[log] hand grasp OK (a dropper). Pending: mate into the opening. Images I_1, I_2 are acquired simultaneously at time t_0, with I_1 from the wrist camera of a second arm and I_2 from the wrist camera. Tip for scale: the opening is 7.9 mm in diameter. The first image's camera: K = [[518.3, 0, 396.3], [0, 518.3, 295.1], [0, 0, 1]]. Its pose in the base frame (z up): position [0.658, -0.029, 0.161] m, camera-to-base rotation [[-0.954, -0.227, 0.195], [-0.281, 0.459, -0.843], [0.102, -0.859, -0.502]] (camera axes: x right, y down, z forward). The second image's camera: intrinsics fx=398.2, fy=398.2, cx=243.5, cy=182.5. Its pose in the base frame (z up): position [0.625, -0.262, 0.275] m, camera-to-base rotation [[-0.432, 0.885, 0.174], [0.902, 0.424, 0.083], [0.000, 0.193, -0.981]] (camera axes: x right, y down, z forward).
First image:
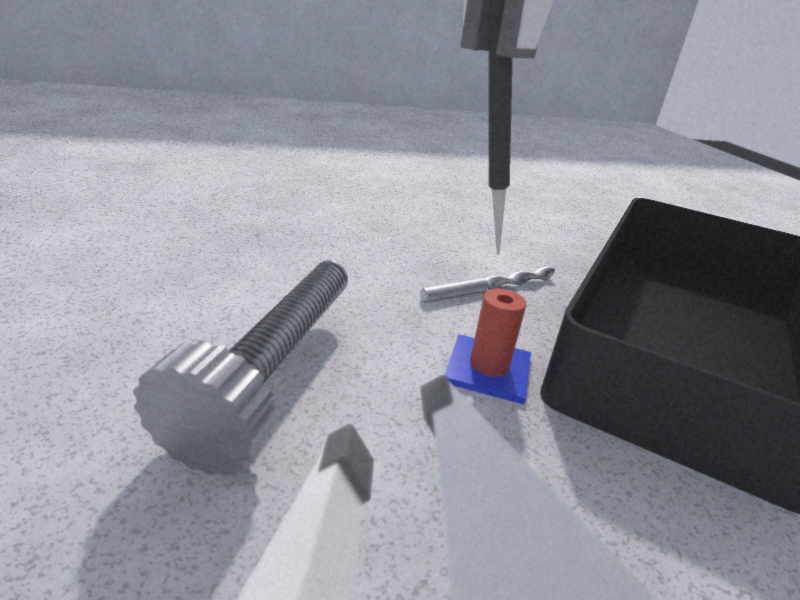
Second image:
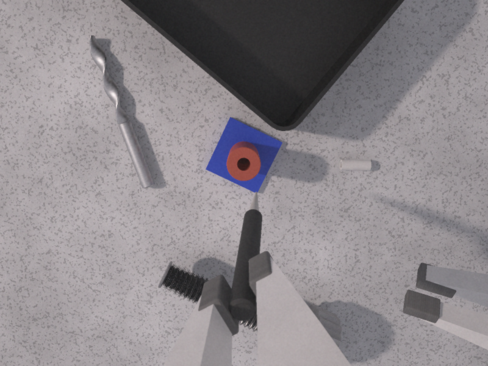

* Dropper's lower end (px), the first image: (498, 254)
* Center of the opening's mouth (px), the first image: (505, 299)
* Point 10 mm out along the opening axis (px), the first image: (509, 280)
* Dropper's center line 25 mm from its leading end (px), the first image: (498, 197)
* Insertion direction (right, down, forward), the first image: [-0.10, 0.86, 0.50]
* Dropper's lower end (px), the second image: (256, 192)
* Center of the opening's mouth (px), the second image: (243, 164)
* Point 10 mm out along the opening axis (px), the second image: (243, 166)
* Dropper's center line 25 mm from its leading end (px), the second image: (253, 212)
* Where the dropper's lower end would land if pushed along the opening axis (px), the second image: (254, 183)
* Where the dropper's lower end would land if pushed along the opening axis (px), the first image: (486, 306)
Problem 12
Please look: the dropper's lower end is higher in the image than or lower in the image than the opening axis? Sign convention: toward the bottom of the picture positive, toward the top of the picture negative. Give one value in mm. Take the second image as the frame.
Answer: 11
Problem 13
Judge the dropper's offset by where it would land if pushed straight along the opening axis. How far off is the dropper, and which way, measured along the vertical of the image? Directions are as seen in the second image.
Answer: 11 mm toward the bottom
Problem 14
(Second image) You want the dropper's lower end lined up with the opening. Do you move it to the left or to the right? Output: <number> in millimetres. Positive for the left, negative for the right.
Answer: 7
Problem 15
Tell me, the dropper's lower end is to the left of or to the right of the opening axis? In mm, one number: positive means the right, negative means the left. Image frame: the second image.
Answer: 7
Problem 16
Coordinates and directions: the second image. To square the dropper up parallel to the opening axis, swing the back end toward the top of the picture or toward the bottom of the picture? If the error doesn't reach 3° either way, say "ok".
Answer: Up
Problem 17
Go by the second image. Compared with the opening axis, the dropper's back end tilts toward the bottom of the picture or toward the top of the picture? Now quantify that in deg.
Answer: 10° down
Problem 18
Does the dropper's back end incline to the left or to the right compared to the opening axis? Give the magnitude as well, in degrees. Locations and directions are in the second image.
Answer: 4° left
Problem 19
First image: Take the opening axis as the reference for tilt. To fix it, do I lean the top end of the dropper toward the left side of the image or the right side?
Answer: Right side
